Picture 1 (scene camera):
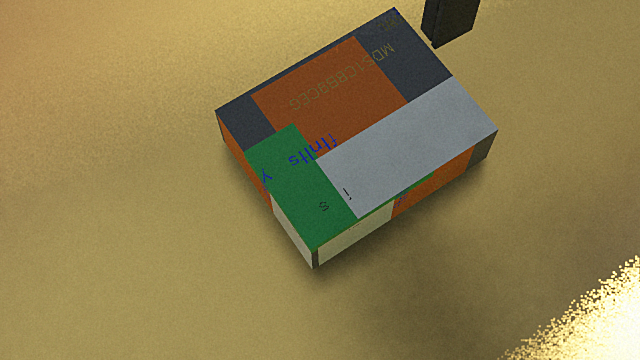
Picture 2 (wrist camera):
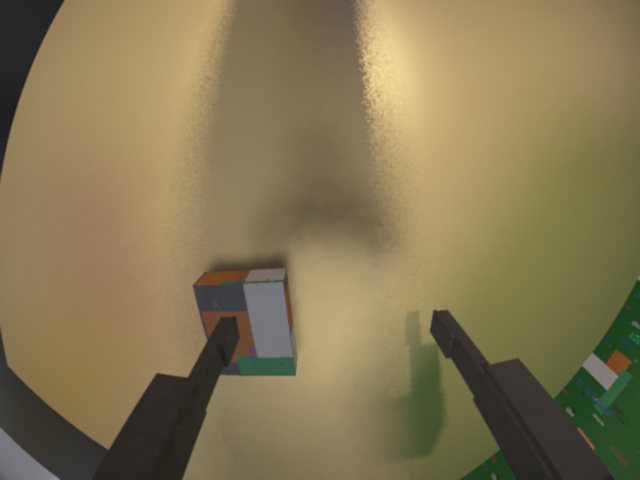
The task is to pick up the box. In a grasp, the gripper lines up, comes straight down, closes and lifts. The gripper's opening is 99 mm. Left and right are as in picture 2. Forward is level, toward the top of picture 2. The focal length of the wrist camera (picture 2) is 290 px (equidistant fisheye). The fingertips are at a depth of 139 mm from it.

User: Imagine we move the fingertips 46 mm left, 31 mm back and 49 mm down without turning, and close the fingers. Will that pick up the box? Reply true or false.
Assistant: true

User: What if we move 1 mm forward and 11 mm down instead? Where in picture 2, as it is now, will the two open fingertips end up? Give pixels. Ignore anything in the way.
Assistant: (243, 314) and (424, 309)

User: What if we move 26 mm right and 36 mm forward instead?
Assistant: (285, 260) and (486, 253)

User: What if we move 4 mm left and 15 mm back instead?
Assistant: (234, 349) and (418, 344)

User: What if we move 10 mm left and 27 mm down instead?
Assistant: (233, 302) and (400, 298)
